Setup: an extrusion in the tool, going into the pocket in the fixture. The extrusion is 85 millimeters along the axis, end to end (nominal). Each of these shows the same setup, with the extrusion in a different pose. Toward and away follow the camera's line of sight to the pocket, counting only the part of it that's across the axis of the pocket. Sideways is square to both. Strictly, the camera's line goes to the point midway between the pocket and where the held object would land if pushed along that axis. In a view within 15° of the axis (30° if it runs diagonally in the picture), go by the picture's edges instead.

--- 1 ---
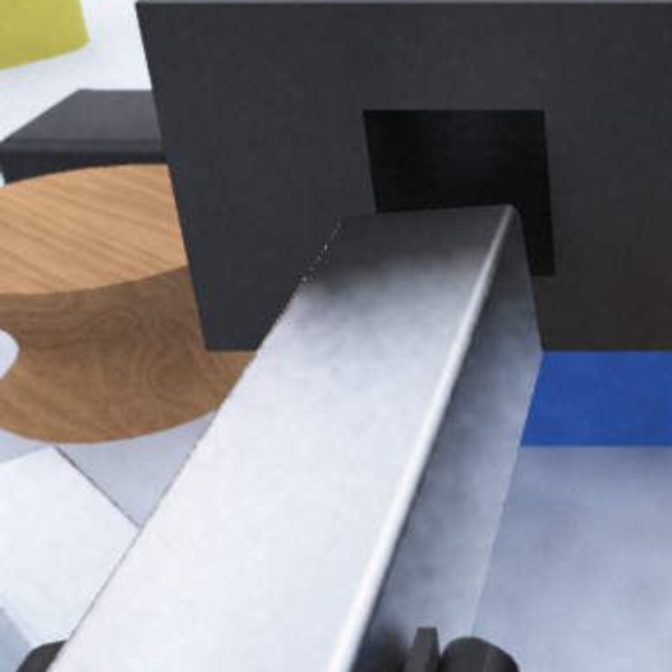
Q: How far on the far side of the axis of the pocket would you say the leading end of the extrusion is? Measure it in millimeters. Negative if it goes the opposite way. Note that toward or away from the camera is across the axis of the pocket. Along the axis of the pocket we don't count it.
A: 6
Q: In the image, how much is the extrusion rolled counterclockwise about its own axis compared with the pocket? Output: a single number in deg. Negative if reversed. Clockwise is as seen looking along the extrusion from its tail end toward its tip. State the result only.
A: 4
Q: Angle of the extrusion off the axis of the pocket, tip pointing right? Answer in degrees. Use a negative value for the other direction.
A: 0
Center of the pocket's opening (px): (461, 195)
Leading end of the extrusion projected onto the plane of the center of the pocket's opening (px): (462, 249)

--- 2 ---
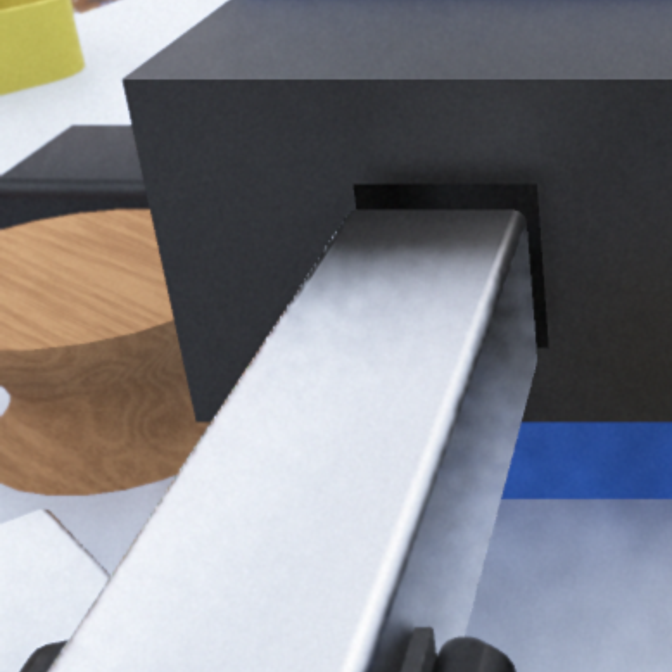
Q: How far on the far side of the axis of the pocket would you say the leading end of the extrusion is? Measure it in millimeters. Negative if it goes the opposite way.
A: 0
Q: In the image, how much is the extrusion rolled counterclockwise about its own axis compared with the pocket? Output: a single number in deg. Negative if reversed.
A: 0
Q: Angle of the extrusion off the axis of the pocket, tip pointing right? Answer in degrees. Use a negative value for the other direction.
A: 0
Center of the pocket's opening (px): (453, 268)
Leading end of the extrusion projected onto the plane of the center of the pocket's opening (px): (453, 268)

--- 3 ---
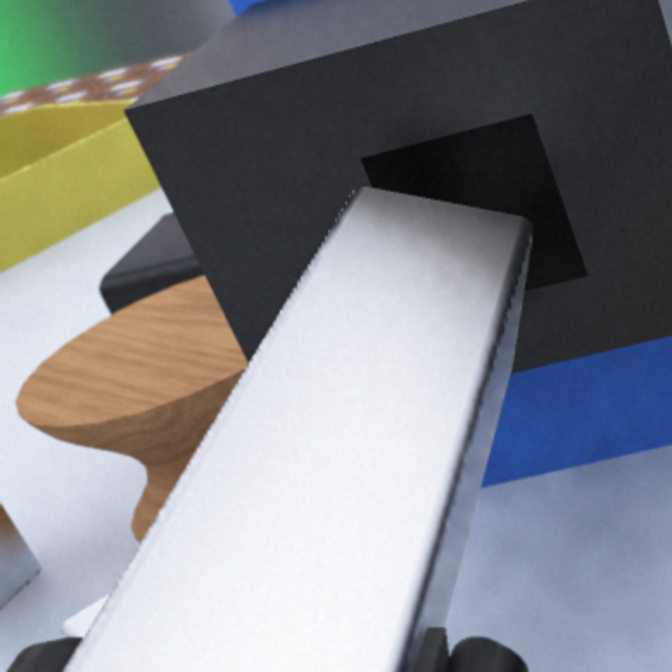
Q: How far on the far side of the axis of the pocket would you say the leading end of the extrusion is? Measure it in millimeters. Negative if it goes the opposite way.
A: 5
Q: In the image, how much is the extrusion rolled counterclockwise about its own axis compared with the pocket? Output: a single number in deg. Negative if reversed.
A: -27
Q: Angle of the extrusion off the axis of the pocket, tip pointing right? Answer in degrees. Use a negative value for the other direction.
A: -1
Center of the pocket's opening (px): (476, 218)
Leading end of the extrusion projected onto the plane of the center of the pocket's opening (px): (450, 246)

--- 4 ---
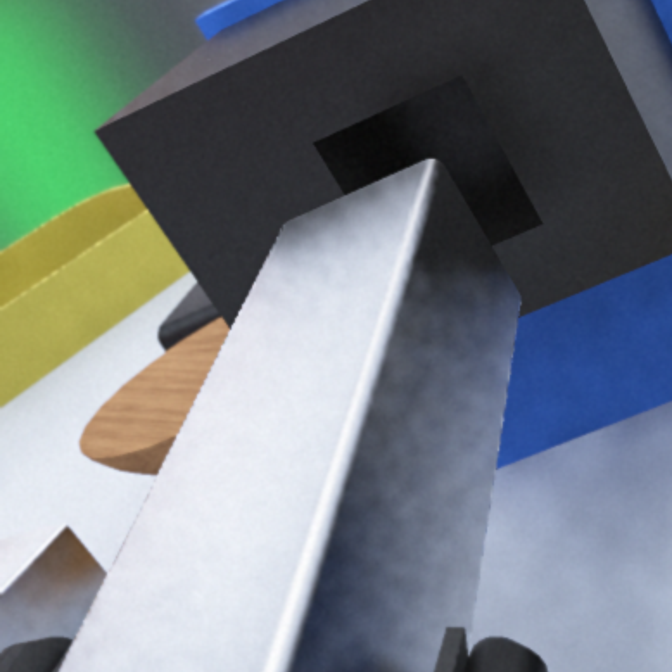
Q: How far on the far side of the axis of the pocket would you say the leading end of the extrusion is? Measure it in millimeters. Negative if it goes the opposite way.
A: 1
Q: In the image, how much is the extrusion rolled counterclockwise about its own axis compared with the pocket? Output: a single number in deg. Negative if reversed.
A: -1
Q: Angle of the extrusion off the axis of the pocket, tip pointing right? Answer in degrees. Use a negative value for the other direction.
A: -4
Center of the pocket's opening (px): (429, 184)
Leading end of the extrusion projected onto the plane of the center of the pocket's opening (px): (439, 197)

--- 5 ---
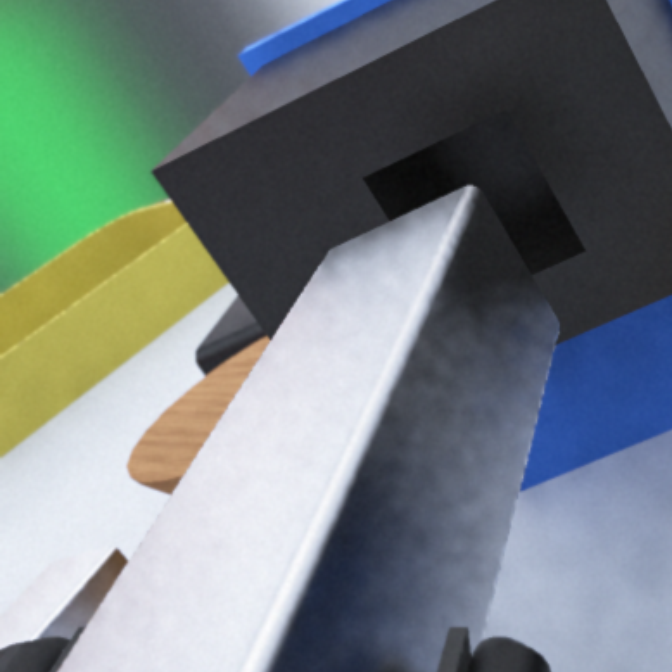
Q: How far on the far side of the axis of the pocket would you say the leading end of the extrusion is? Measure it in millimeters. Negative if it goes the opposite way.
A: 0
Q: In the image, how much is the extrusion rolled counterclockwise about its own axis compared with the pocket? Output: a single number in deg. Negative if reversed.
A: 0
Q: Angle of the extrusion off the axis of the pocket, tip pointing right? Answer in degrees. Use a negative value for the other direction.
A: 0
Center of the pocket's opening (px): (475, 215)
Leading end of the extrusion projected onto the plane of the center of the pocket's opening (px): (478, 213)

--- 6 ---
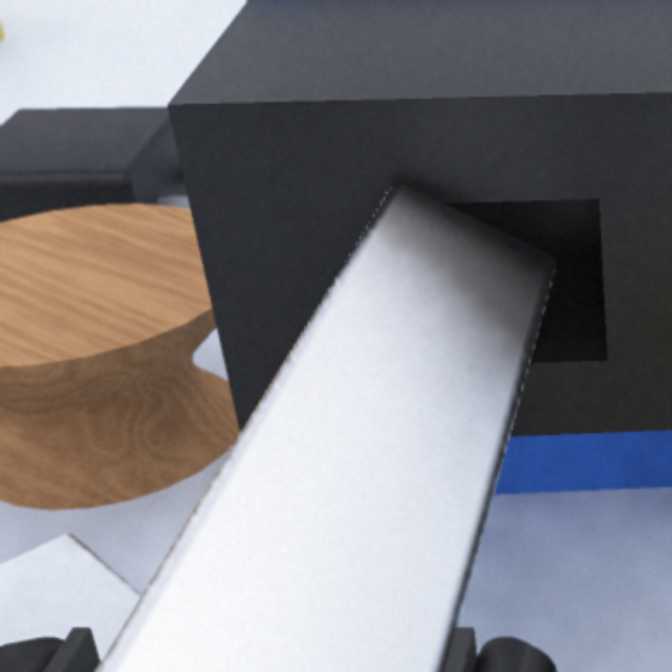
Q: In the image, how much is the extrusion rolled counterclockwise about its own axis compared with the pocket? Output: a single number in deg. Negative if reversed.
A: -28
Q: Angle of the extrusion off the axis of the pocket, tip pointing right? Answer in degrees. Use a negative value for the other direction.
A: 5
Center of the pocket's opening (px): (512, 285)
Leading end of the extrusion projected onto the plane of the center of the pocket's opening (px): (445, 282)

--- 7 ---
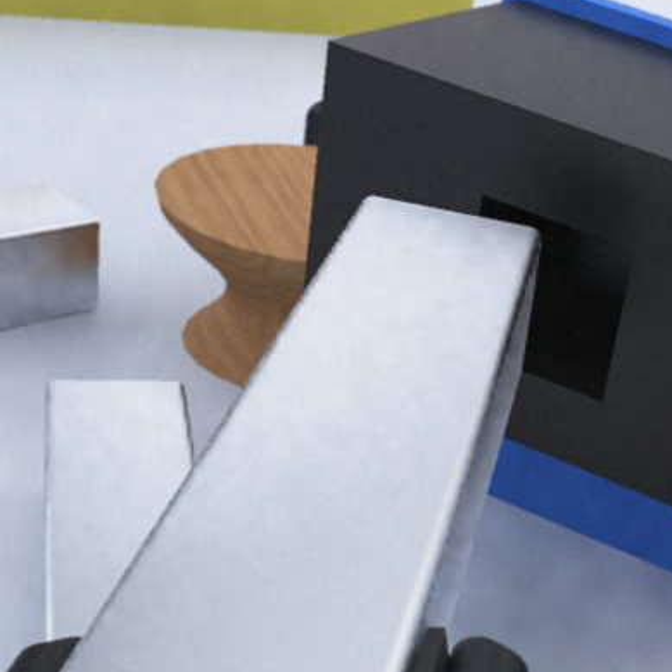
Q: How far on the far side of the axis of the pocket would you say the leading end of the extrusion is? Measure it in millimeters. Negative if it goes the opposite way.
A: 0
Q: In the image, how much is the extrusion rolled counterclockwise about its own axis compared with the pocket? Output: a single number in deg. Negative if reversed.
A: 1
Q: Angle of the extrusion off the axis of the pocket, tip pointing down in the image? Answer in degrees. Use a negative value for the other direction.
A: -17
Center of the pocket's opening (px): (543, 299)
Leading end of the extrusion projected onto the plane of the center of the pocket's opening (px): (513, 254)

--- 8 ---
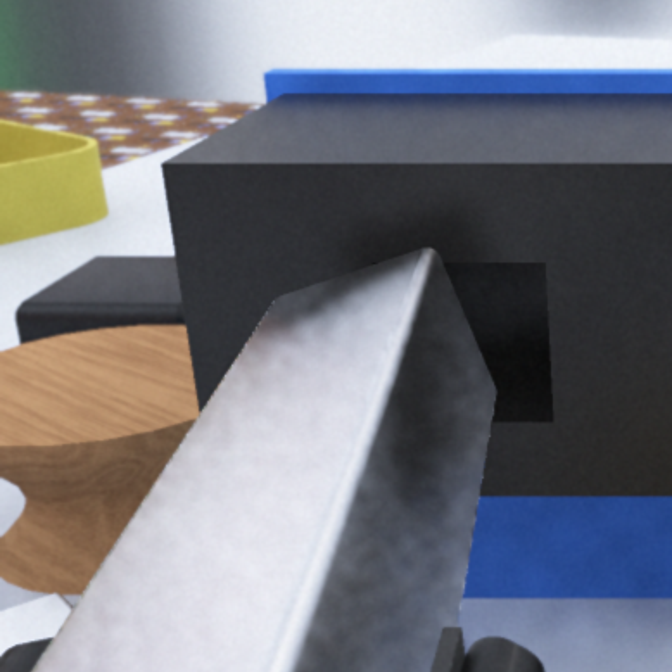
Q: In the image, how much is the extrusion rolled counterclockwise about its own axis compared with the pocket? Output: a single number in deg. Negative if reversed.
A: 18
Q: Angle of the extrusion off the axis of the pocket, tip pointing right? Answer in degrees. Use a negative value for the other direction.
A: -5
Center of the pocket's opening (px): (465, 344)
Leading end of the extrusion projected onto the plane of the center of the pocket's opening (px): (407, 319)
